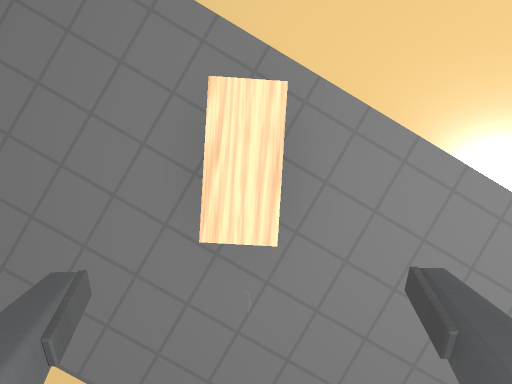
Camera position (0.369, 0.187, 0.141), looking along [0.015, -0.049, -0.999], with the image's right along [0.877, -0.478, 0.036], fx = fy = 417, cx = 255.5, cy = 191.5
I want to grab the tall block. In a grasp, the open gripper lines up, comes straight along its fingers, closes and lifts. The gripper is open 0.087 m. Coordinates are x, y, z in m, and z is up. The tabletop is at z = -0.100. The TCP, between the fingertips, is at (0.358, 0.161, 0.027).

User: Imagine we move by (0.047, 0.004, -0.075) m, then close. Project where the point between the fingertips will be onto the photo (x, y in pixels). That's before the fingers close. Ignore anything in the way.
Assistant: (332, 181)

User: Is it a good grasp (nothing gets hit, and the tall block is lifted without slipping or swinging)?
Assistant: No.

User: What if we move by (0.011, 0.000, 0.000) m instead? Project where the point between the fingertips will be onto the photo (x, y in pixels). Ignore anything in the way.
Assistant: (285, 260)

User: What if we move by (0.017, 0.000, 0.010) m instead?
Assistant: (311, 256)
